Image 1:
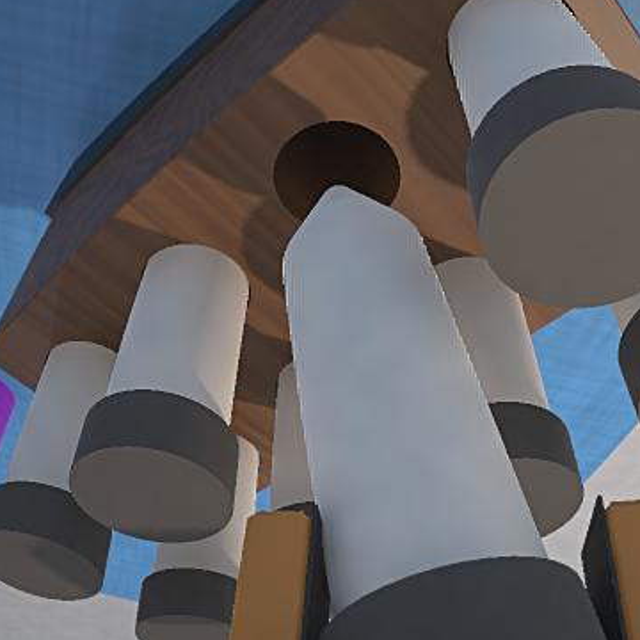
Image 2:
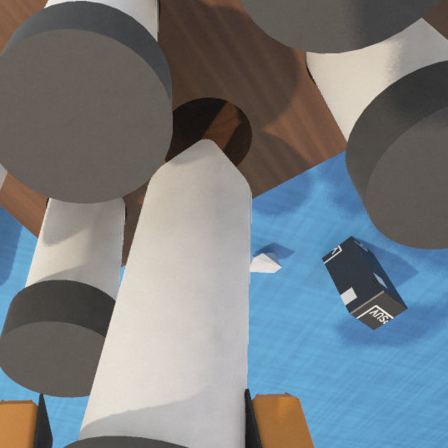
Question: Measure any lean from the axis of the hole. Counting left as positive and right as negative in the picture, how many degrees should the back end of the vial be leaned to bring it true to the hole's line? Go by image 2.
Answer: -8°
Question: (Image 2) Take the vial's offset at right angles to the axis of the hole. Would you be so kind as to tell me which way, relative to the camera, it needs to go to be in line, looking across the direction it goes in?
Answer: Away from the camera
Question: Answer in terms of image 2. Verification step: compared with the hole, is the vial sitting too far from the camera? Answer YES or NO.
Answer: NO
